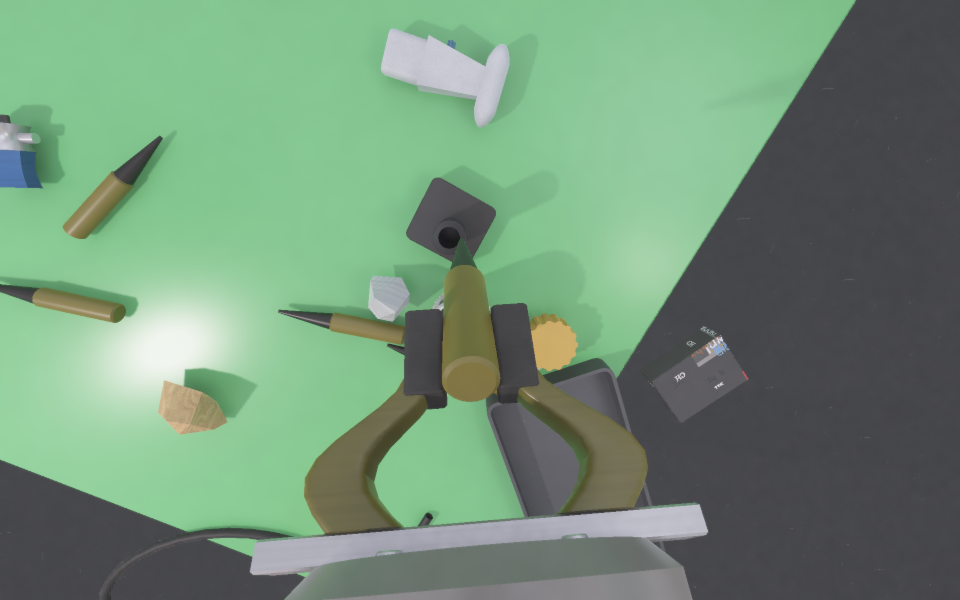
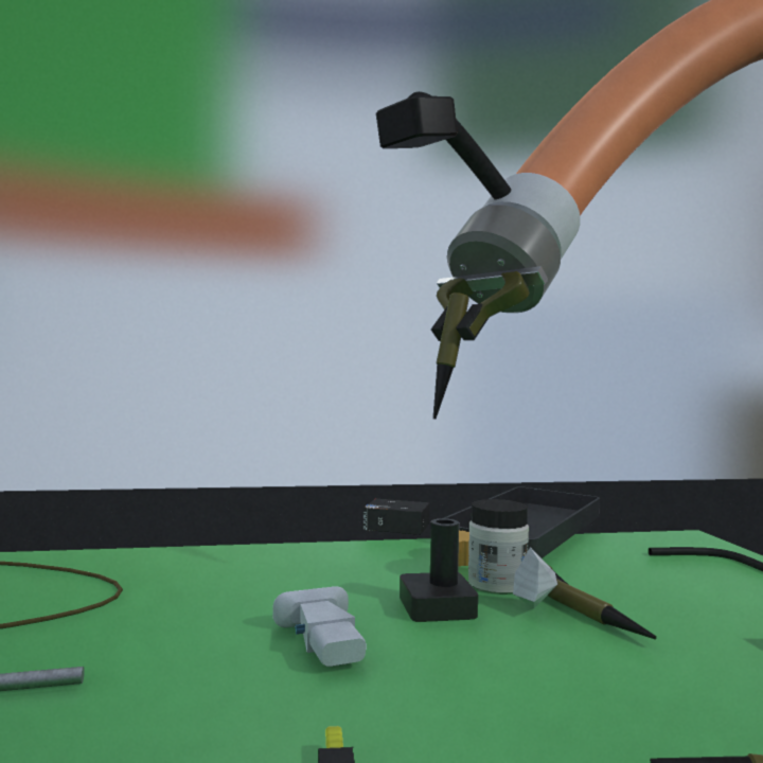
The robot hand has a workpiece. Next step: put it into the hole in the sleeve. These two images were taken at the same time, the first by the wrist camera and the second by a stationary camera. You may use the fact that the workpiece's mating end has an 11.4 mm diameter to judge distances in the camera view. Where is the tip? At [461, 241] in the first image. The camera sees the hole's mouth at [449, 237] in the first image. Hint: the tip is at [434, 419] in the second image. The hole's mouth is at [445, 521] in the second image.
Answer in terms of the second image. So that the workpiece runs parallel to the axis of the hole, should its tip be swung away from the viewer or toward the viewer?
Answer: away

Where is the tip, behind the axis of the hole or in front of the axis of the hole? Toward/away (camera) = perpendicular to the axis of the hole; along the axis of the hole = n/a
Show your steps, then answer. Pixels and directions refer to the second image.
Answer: Tip at [434, 419], hole at [445, 521]
Gap along the axis ≈ 67.1 mm
Pushed straight in, it lands at [432, 520]
Its miss has a component of 0.8 px away from the viewer
Scale that way ≈ 0.38 px/mm
Offset = 0.8 / 0.38 = 2.1 mm
Answer: behind

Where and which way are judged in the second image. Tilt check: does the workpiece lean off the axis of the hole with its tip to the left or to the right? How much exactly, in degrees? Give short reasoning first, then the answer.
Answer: Tip at [434, 419]
50 mm back along its center line: [449, 346]
If it were straight, that would be at [436, 342]
The difference has a component of 13.5 px to the right
At about 1.52 px/mm, that's 13.5 / 1.52 = 8.9 mm
Its rear end leans asin(8.9 / 50) = 10° that way, so its tip points to the left
Answer: left, 10 degrees

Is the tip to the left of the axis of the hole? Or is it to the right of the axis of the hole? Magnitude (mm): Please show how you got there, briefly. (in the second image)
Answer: Tip at [434, 419], hole at [445, 521]
Gap along the axis ≈ 67.1 mm
Pushed straight in, it lands at [432, 520]
Its miss has a component of 12.9 px to the left
Scale that way ≈ 1.53 px/mm
Offset = 12.9 / 1.53 = 8.4 mm
Answer: left, 8.4 mm
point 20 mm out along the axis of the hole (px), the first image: [447, 241]
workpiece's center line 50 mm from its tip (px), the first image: [465, 303]
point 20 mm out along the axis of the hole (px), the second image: [445, 491]
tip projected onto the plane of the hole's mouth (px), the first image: [462, 229]
